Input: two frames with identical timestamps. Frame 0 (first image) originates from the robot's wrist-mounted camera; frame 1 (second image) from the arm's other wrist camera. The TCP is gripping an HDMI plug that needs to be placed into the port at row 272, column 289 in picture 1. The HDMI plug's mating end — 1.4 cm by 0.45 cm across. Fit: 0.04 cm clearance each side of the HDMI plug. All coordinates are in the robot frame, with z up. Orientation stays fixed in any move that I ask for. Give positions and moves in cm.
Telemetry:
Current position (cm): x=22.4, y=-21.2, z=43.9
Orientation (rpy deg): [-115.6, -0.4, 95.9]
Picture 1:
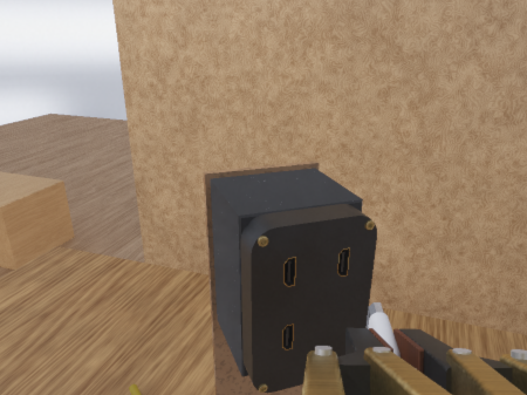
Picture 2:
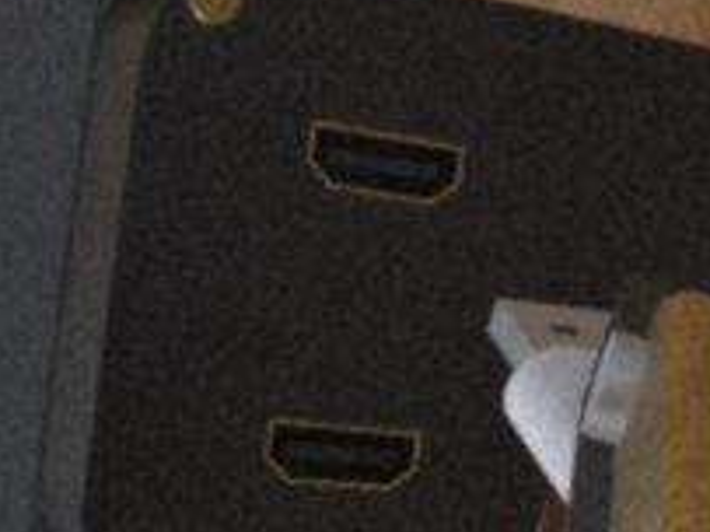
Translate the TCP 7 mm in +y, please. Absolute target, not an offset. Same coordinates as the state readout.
x=22.4, y=-20.5, z=43.9
